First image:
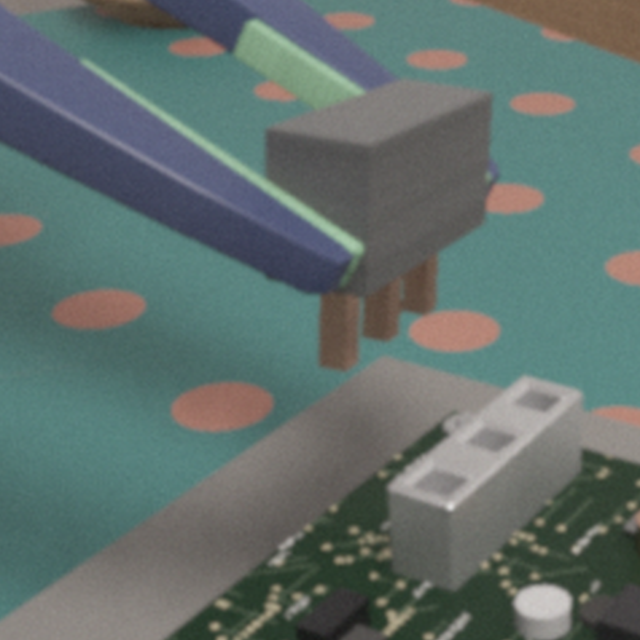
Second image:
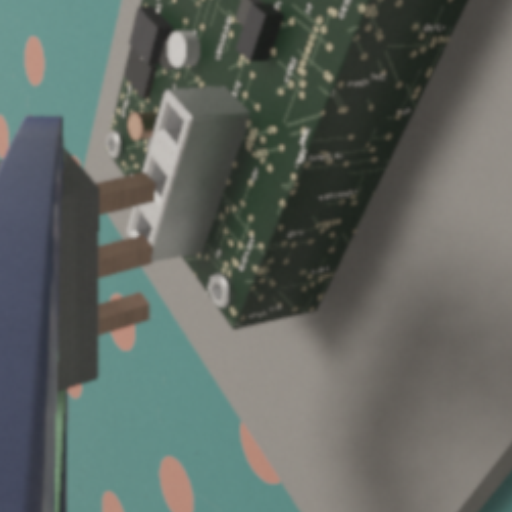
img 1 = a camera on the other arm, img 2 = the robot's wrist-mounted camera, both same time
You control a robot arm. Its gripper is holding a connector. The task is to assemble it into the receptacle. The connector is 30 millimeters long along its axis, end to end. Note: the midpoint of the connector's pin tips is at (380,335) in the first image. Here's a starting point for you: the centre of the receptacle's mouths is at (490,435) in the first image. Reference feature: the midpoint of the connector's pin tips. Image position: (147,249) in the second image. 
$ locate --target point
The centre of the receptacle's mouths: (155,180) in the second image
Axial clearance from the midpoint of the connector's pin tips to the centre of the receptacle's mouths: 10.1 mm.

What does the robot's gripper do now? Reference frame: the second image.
Swing the connector's back end 6° toward the top of the picture and 5° to the near side, pivoting on its leading end. Twist it 9° clockwise, as seen from its back end. Shift the connector 11.6 mm toward the top of the picture and 11.8 mm to the far side. Then push it straight in.
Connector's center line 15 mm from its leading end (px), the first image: (384,224)
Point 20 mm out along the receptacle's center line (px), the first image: (487,294)
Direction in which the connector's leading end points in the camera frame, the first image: [-0.09, 0.92, 0.39]
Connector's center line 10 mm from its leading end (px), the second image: (91,264)
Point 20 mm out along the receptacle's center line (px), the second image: (55,192)
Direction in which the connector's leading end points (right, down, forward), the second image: [0.90, -0.20, 0.38]
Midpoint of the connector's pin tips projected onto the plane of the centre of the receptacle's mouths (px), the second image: (198,240)
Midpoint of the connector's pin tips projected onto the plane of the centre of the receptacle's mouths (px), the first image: (384,403)
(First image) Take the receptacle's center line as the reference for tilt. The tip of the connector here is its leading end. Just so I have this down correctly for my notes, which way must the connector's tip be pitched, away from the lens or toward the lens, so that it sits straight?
Away
